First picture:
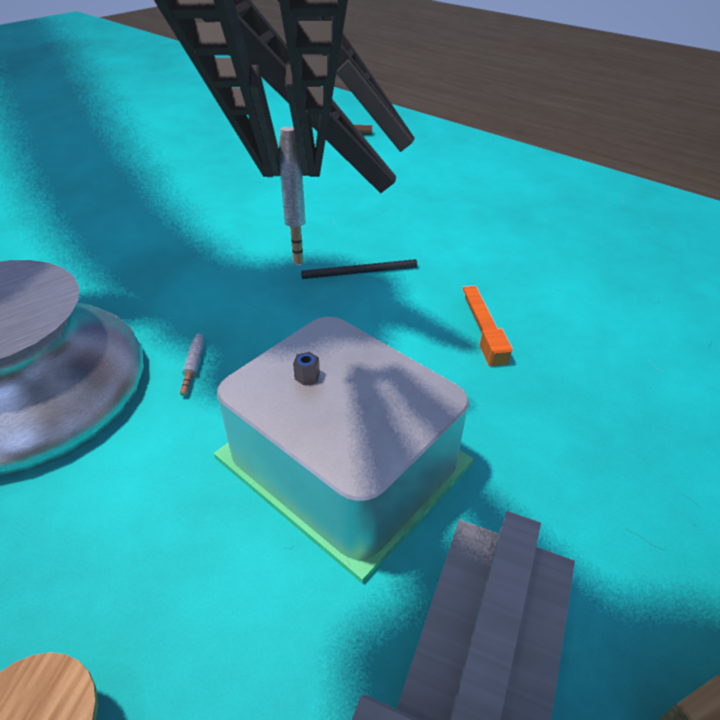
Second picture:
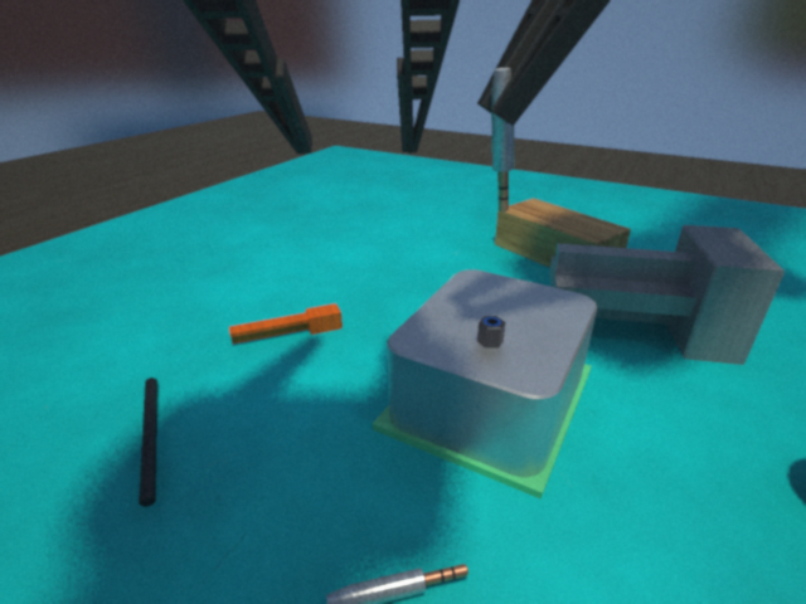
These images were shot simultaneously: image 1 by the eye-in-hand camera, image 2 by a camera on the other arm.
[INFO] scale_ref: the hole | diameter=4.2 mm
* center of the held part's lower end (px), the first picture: [298, 263]
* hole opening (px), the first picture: [306, 359]
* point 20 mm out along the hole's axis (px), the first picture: [302, 318]
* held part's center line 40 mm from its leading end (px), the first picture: [288, 137]
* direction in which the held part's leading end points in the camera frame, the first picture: [0.01, 0.81, 0.58]
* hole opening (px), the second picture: [492, 321]
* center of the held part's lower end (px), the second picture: [503, 210]
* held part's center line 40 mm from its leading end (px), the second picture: [502, 77]
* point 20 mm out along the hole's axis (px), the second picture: [497, 273]
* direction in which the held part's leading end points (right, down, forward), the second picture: [0.11, 0.83, 0.55]
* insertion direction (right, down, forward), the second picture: [-0.01, 0.86, 0.51]
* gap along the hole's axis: 43 mm
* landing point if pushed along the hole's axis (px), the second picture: [492, 321]
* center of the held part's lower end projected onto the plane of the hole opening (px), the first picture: [305, 359]

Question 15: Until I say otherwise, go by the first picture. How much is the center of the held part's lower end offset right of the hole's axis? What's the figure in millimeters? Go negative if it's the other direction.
0

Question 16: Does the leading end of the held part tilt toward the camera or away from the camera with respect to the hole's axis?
toward

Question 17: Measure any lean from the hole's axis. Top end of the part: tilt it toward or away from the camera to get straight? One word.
toward
